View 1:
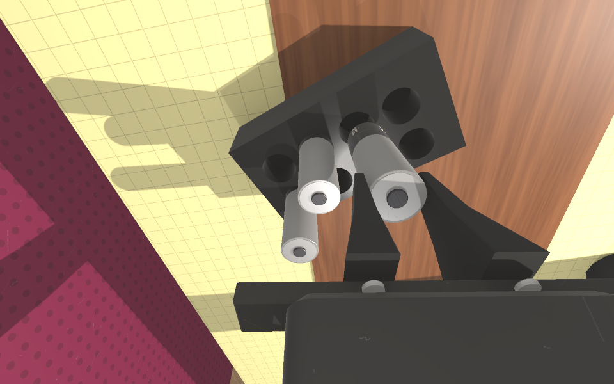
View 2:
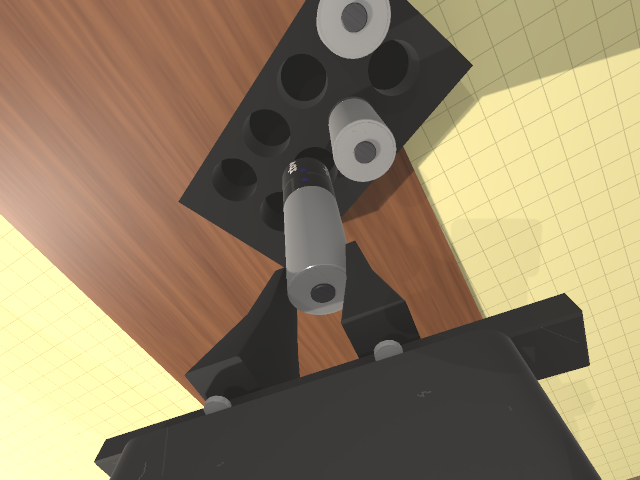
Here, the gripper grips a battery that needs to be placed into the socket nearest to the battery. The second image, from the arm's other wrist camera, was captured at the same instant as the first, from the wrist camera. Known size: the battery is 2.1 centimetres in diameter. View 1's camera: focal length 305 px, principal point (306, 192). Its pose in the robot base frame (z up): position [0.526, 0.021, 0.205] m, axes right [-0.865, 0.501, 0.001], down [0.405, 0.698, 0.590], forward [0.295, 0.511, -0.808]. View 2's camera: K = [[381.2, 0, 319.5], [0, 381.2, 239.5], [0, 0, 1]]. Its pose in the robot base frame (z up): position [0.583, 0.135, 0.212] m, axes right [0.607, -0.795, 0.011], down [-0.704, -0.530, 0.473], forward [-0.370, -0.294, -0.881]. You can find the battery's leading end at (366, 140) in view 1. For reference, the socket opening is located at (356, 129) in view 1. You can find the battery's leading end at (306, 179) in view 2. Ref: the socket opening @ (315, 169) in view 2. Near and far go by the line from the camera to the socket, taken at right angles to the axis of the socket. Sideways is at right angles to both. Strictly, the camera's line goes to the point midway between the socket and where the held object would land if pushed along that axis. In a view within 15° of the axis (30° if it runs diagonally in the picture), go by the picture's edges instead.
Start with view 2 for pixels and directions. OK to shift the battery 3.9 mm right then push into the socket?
Not yet. Tilt the battery's rear end 5° left and 9° towards the camera, pivoting on its tip. Then make that move, and slide it straight in.
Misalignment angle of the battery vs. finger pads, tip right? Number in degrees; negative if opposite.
-1
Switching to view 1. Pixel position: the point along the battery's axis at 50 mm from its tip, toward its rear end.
(385, 175)
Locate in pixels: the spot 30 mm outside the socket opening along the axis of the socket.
(364, 154)
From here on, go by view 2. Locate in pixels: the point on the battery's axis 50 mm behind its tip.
(316, 249)
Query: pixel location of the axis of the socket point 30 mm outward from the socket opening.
(314, 192)
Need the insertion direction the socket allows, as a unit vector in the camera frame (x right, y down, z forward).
[-0.01, -0.47, 0.88]
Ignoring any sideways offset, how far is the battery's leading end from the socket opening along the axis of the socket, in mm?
12.7 mm
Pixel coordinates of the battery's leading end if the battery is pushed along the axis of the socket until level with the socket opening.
(306, 170)
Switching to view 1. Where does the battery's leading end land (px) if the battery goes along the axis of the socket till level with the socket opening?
(362, 131)
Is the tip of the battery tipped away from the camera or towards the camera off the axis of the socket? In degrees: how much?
Away, 10°
